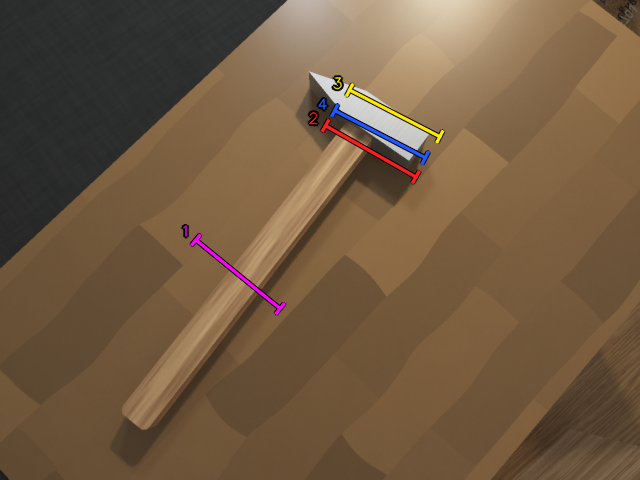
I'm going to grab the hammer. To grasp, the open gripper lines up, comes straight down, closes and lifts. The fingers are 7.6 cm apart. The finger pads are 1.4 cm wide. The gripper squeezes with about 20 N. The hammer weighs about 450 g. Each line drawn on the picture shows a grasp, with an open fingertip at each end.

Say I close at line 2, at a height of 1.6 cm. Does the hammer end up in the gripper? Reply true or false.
true
